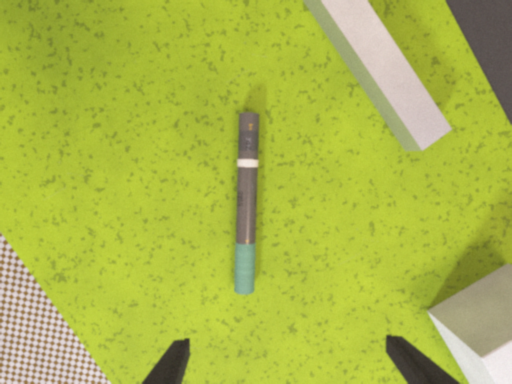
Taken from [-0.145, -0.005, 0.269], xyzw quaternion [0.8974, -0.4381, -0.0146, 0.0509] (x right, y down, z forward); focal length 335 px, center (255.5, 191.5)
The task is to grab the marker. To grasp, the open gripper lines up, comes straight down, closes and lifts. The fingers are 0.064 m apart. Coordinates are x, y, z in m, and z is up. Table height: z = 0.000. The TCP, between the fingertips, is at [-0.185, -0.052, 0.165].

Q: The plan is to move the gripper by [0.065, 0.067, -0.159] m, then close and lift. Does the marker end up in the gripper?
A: Yes
